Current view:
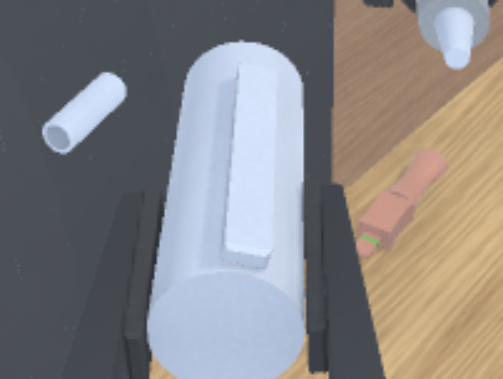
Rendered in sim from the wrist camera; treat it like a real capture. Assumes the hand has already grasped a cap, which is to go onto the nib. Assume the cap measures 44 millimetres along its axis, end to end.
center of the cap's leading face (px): (243, 91)
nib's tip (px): (457, 58)
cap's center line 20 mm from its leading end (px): (236, 183)
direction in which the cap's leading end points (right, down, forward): [-0.01, -0.42, 0.91]
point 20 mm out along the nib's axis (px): (465, 150)
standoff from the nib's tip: 5 mm
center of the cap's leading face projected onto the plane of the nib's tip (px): (248, 69)
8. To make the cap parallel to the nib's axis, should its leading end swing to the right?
yes
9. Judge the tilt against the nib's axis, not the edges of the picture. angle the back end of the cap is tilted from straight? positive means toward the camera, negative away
+3°
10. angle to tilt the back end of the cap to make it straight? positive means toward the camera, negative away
-3°
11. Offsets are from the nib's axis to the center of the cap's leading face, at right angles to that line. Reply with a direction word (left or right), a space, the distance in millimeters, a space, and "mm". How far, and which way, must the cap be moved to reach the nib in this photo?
right 29 mm
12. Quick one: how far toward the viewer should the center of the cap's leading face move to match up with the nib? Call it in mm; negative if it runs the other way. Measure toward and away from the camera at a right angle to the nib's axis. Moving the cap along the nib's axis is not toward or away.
4
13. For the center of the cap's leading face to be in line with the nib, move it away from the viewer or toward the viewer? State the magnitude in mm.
4 mm toward
